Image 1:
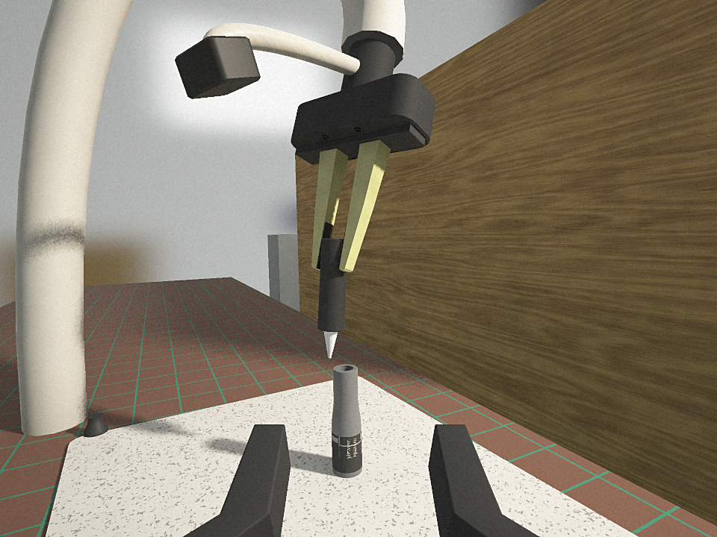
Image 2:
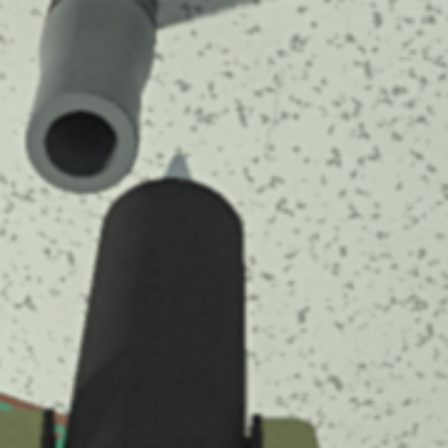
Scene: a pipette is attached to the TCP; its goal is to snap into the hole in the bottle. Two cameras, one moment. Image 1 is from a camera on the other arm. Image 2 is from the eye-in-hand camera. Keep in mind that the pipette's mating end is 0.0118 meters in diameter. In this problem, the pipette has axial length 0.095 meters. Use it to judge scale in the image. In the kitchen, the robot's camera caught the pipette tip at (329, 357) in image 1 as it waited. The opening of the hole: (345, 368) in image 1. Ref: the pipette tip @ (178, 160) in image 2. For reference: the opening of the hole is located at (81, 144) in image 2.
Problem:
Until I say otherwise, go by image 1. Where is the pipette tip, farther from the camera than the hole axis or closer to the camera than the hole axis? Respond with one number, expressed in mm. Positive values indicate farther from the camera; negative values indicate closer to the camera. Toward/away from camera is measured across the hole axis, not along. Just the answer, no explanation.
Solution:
+10.7
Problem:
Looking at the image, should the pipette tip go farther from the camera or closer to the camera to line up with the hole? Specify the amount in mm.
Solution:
closer, 10.7 mm
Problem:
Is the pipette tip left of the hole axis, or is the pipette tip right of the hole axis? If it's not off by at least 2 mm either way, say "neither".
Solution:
left
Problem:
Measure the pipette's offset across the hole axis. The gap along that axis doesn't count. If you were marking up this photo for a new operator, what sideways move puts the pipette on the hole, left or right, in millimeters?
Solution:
Right, 12.1 mm
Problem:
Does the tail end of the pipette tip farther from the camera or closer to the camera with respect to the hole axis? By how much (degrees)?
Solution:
farther, 1°
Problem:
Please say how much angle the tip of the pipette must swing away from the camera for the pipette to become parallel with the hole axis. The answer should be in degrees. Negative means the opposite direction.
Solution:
+1
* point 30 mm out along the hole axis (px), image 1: (344, 330)
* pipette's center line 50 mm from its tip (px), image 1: (332, 295)
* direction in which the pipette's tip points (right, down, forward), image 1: [-0.05, 1.00, 0.05]
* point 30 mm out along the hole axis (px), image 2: (67, 231)
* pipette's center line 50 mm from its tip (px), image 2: (163, 348)
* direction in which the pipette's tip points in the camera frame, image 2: [0.07, -0.38, 0.92]
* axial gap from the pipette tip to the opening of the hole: 5.2 mm
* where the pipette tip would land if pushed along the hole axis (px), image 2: (178, 146)
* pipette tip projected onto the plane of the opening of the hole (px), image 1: (329, 364)
